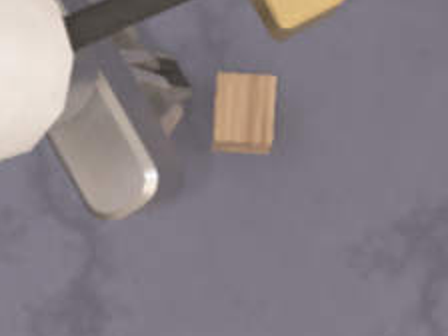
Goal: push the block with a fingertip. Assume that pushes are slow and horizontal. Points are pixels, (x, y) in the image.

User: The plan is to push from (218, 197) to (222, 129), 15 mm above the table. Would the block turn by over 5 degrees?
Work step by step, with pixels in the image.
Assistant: In the image, it goes mostly up.
The center of mass is at (243, 114).
The push's line passes left of the center of mass.
Pushing up, left of the center of mass, turns it clockwise.
Answer: Yes.
